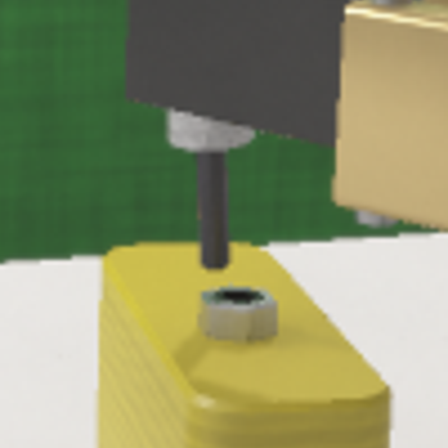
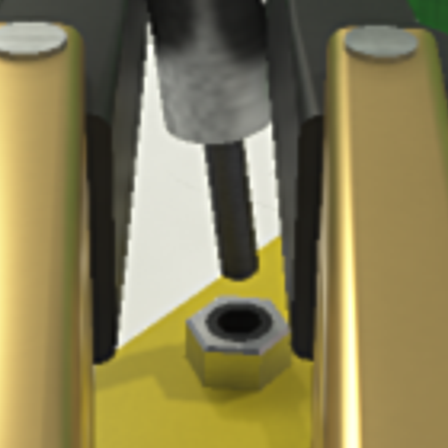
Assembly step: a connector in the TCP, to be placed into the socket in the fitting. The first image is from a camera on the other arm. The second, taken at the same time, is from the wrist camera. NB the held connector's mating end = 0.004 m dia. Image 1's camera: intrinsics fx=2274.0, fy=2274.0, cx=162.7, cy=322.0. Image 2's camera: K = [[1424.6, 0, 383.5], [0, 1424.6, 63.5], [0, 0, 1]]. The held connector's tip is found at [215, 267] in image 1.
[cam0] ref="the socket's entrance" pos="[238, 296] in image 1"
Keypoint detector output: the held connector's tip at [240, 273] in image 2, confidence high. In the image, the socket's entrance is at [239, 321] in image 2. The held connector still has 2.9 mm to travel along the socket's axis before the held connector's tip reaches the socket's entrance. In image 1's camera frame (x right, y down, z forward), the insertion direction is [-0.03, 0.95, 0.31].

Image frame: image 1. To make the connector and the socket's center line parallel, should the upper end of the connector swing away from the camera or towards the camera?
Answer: away

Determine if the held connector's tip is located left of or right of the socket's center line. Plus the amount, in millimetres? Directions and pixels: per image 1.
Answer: left, 3.2 mm

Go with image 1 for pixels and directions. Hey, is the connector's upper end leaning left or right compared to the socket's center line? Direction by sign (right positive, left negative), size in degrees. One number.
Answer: -4

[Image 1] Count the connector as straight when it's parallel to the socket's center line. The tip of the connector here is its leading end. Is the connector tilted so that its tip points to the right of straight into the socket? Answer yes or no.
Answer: yes

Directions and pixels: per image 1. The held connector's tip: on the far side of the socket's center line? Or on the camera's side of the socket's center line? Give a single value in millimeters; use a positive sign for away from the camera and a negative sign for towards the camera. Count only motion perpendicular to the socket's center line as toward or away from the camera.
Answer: 2.6

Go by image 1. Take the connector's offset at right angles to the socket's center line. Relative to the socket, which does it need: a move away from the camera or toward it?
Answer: toward
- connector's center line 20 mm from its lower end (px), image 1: [210, 122]
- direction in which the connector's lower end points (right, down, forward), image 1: [0.04, 0.92, 0.40]
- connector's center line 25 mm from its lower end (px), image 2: [212, 50]
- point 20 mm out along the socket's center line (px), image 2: [242, 144]
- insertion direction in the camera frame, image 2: [-0.06, 0.90, 0.42]
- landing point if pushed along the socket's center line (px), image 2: [240, 298]
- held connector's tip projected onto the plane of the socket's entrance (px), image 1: [214, 289]

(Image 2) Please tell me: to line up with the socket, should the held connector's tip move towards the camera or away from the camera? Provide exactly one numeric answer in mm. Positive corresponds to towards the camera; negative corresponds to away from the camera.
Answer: 4.1

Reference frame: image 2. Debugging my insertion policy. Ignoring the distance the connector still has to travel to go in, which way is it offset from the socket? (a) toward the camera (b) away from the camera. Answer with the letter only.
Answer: b
